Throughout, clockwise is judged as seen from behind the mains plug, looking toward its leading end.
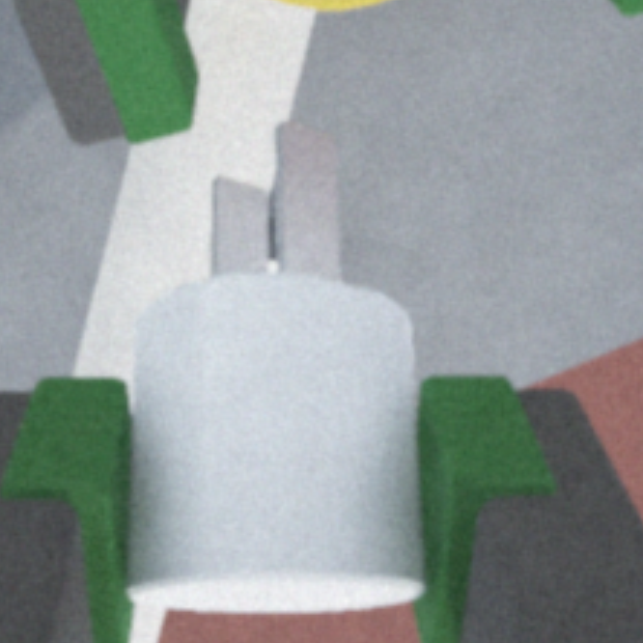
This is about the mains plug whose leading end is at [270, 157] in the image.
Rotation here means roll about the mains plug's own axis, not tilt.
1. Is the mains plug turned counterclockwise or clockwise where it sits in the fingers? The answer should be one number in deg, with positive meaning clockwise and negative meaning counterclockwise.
31
